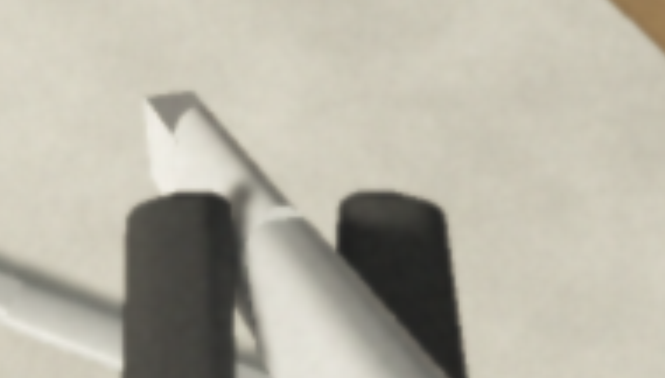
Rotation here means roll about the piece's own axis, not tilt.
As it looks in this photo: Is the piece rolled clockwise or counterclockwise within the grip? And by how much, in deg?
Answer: Counterclockwise, 6°
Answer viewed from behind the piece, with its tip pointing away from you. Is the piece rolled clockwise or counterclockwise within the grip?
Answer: Counterclockwise
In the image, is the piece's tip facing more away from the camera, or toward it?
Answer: Away
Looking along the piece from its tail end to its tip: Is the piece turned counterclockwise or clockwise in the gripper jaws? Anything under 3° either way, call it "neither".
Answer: Counterclockwise
